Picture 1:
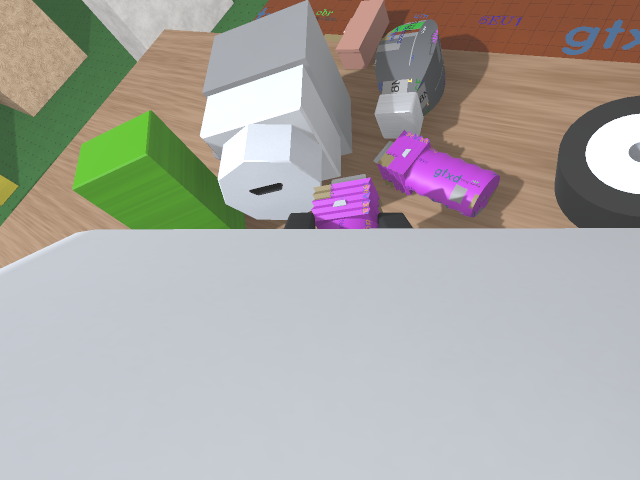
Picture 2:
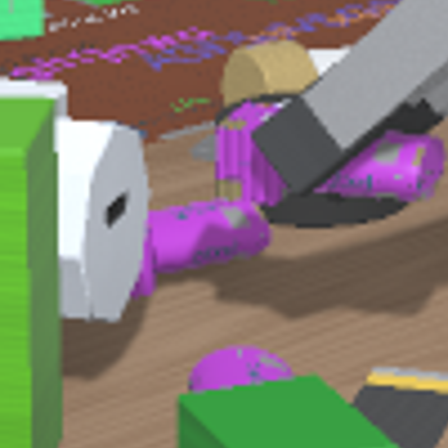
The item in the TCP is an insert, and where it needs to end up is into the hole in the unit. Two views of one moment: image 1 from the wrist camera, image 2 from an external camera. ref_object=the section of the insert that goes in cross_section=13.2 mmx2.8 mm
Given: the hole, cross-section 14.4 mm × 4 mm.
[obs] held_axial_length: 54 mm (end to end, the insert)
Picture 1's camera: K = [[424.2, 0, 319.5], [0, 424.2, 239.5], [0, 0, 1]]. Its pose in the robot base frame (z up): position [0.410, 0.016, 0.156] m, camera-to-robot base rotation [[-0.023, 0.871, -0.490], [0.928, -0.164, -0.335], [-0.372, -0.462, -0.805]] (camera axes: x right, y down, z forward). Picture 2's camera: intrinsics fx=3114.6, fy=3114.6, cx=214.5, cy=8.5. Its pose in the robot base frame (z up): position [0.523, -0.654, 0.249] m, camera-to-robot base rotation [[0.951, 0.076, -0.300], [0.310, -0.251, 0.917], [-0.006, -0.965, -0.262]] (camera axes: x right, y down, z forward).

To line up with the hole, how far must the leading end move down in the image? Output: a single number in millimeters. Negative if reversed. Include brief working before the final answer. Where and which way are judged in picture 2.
Leading end at (200, 147), hole at (116, 210)
Gap along the axis ≈ 7.1 mm
Pushed straight in, it lands at (170, 144)
Its miss has a component of 70.5 px up in the image
Scale that way ≈ 4.57 px/mm
Offset = 70.5 / 4.57 = 15.4 mm
=> 15.4

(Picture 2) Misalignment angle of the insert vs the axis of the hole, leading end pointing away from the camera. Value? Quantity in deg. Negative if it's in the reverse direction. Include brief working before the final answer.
If it were straight, the insert would be seen about 73° from end-on
It's seen about 70° from end-on
Its back end leans 73 - 70 = 3° closer to the camera, so its leading end points farther from the camera
=> 3

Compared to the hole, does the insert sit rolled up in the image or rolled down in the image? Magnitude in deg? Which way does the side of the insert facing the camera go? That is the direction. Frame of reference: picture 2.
Up, 1°

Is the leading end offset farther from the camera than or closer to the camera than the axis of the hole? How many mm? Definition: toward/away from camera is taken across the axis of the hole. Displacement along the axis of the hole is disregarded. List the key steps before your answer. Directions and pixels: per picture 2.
Picture 2: leading end at (200, 147), hole at (116, 210)
Picture 1: leading end at (349, 178), hole at (267, 189)
Let g be the gap along the axis, d the offset away from picture 2's camera, and s the offset downward in picture 2
s ≈ -15.4 mm
In picture 2 it looks 17.4 mm out along the axis: 0.95 g + 0.32 d = 17.4
In picture 1 it looks 29.7 mm across the axis (right is positive): 0.98 d + 0.21 s = 29.7
Solving: g = 7.0 mm, d = 33.6 mm
=> Farther, 33.6 mm
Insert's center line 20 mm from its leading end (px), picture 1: (347, 225)
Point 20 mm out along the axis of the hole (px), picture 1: (263, 231)
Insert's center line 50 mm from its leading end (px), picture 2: (414, 167)
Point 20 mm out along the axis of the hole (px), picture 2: (205, 218)
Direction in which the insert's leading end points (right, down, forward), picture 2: [-0.94, -0.07, 0.35]
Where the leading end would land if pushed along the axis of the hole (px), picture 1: (349, 163)
